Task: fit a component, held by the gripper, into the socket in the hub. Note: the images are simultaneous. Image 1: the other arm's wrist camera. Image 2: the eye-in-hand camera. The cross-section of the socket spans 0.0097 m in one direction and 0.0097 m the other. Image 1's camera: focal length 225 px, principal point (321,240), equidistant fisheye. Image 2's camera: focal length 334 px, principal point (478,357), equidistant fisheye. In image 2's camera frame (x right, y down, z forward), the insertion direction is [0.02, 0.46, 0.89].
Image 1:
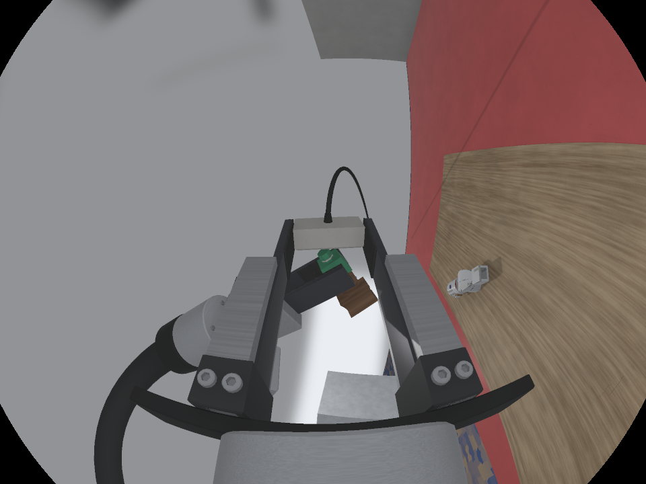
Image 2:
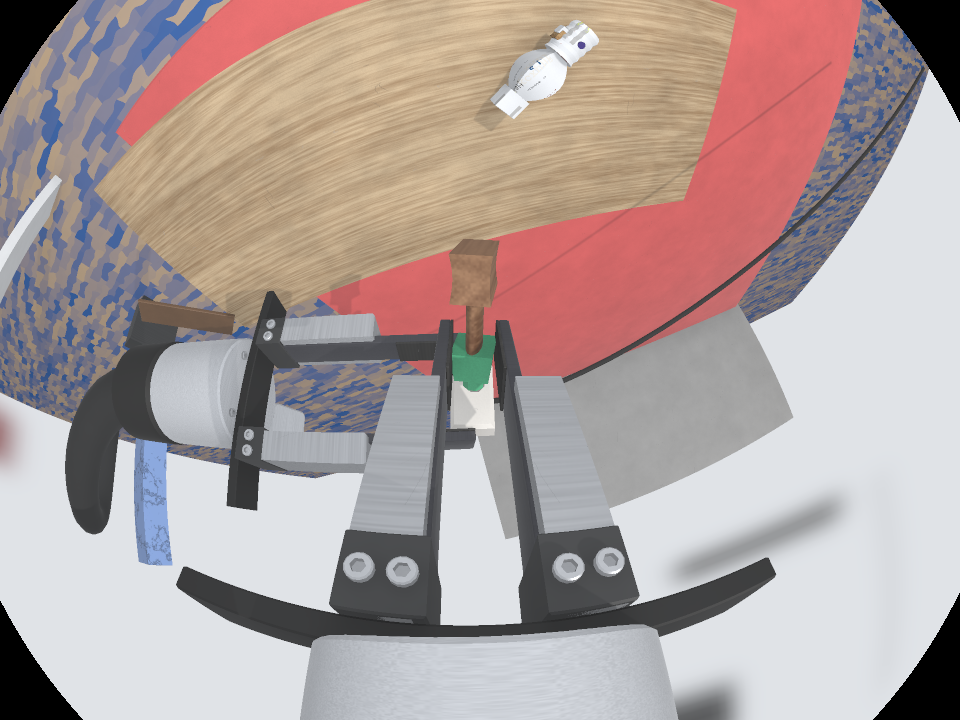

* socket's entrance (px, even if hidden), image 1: (328,242)
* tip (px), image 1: (322,251)
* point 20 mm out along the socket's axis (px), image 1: (328,266)
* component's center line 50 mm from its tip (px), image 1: (353,293)
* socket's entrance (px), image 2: (474,382)
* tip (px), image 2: (473,385)
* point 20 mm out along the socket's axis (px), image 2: (473,365)
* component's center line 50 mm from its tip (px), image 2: (475,285)
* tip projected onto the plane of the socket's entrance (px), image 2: (474,390)
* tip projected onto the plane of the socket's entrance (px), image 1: (322,243)
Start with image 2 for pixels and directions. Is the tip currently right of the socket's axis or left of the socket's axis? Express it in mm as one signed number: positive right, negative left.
-1
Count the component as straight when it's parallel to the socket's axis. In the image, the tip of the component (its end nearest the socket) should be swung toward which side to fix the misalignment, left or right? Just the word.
right
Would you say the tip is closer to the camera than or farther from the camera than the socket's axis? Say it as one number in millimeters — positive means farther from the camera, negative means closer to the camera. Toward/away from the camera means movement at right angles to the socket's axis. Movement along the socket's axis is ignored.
-4
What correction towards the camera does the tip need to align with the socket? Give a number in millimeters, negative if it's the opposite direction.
-4
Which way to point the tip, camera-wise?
Away from the camera.
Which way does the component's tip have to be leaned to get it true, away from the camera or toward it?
Away
